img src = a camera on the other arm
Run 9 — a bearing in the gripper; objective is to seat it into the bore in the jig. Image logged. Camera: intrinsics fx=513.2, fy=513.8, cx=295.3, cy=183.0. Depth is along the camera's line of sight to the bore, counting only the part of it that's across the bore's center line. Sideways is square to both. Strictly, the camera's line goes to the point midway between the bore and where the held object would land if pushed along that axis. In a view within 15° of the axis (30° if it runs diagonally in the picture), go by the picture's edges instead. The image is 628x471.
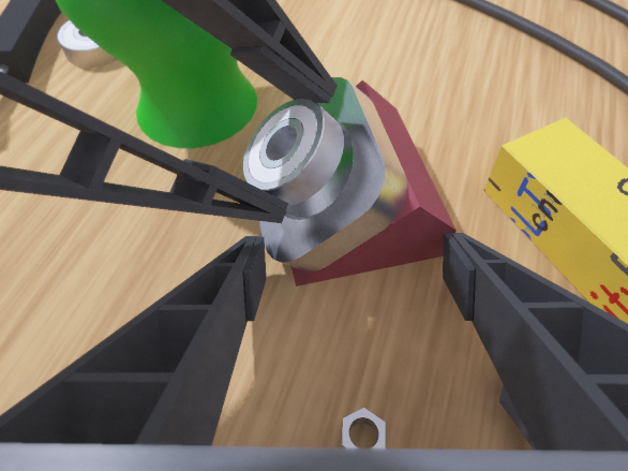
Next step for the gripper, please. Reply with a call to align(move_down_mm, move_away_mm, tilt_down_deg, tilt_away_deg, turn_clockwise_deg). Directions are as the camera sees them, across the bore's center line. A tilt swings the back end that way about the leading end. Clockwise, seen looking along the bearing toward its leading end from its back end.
align(1.1, 1.8, 5, -1, 0)
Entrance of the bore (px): (310, 168)
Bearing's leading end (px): (301, 159)
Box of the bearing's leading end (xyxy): [263, 115, 343, 205]
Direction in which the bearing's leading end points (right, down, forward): [0.63, 0.45, 0.64]
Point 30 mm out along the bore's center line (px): (230, 121)
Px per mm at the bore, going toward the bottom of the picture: 3.6
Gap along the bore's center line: 5.9 mm
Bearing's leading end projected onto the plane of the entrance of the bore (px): (315, 167)
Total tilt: 5°
